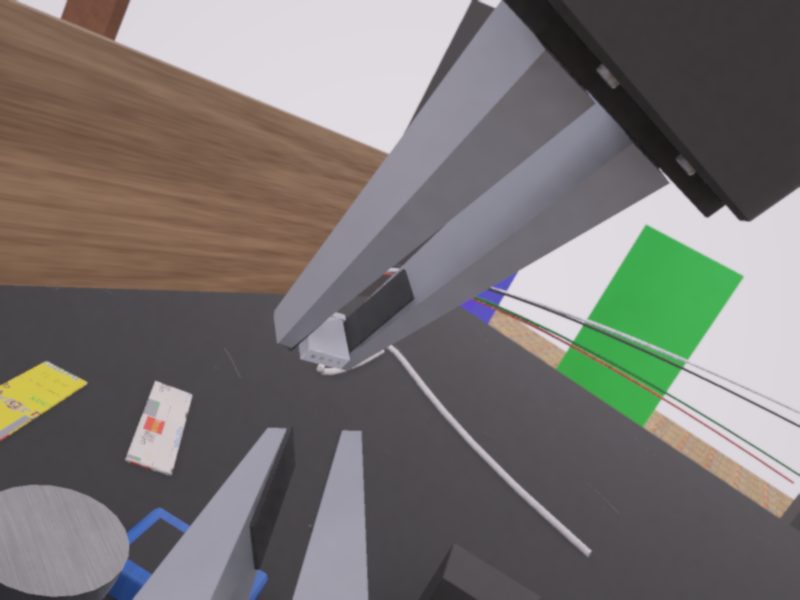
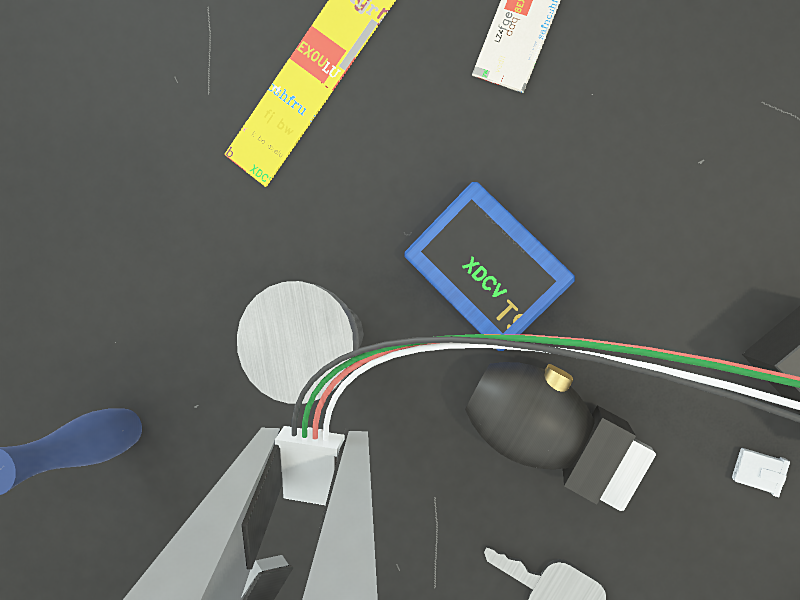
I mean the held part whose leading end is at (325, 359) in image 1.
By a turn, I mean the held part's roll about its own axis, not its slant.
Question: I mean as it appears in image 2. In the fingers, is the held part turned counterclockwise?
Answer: no
